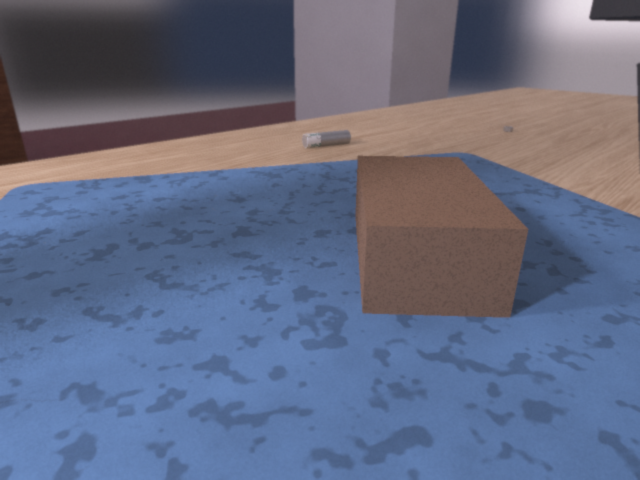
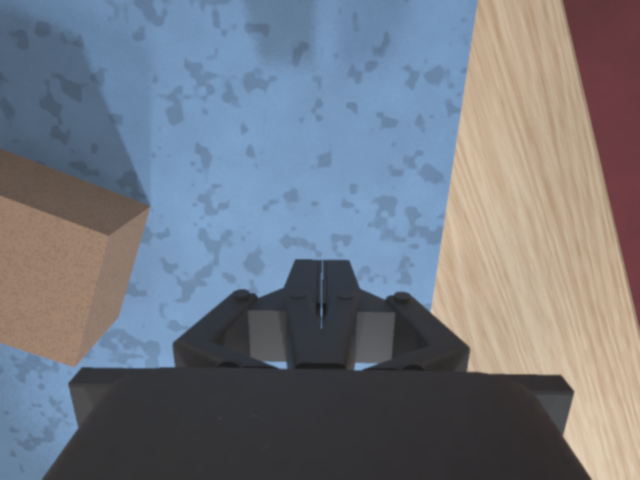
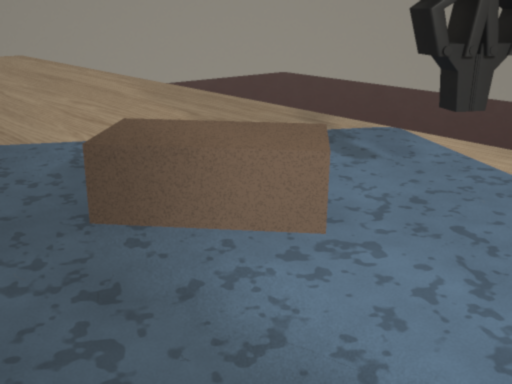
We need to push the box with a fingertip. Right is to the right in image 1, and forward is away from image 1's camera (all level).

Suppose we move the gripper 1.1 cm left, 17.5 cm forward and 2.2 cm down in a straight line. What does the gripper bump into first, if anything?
The box
